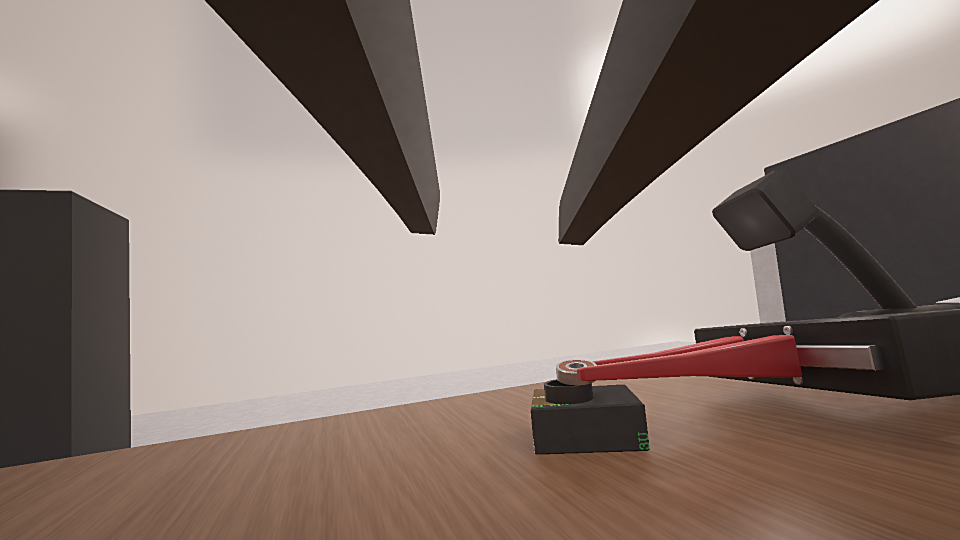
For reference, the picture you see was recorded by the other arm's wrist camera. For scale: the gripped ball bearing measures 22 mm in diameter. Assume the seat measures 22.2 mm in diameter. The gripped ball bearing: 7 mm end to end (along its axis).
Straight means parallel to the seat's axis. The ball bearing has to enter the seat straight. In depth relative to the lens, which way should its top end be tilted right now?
Away from the lens
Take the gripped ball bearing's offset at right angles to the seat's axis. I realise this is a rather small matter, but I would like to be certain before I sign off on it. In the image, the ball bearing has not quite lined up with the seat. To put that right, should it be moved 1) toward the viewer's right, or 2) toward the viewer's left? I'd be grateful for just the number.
2
